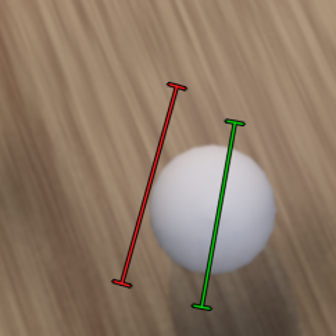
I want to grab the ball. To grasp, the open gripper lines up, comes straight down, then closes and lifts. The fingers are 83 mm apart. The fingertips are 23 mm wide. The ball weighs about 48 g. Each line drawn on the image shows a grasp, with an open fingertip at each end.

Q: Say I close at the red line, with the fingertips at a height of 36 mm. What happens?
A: It slips out as the fingers close.
